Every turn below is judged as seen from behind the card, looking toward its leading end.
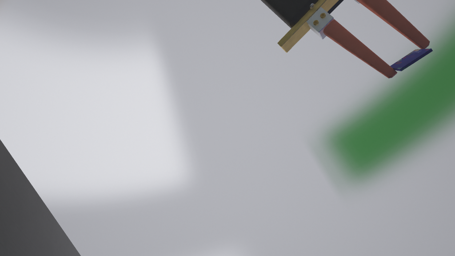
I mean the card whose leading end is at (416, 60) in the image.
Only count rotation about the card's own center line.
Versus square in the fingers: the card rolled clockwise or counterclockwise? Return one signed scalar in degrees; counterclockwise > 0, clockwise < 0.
9
